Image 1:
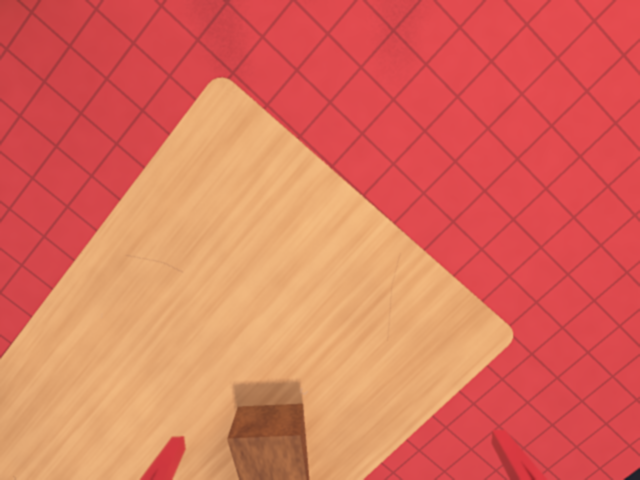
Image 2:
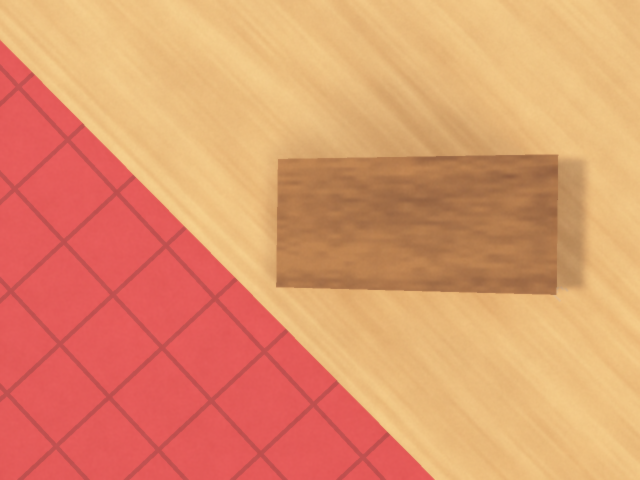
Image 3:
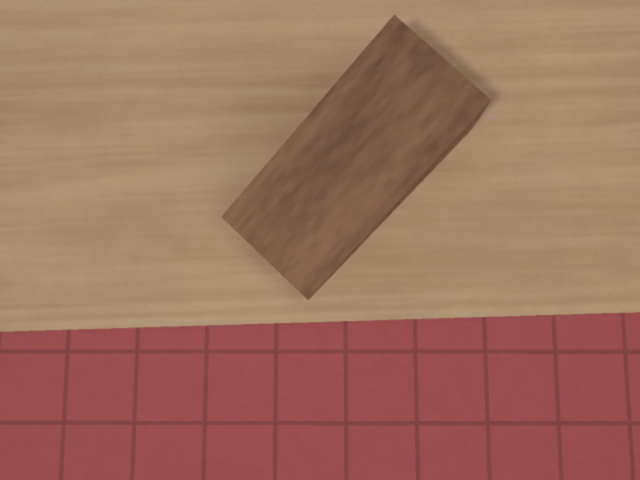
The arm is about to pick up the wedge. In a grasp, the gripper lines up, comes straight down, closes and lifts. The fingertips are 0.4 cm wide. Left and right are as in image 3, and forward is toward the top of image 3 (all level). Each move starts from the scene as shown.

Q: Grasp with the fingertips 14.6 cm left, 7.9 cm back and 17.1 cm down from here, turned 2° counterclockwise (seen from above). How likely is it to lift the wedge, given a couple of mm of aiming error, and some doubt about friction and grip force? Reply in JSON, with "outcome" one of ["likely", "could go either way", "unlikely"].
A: {"outcome": "likely"}

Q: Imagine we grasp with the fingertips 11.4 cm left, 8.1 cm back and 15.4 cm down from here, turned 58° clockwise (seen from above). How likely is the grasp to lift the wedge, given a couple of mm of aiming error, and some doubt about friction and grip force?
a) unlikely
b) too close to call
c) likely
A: a

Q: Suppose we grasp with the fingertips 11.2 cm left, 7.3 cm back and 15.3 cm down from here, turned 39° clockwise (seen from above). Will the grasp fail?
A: Yes

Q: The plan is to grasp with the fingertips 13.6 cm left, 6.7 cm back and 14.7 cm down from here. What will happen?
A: The fingers miss it, and close on air.

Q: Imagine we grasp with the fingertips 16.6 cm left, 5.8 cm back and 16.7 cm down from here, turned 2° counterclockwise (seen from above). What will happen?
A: A finger hits the wedge on the way in.

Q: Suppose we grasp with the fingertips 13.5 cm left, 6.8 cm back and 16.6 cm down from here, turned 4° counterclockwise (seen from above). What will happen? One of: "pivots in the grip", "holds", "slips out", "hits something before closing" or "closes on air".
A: holds

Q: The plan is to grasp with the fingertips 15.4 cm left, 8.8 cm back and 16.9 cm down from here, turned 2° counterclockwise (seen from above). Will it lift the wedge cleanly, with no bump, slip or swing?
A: Yes

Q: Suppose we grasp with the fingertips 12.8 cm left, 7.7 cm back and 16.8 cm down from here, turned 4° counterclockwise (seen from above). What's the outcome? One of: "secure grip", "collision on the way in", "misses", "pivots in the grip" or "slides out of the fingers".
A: secure grip
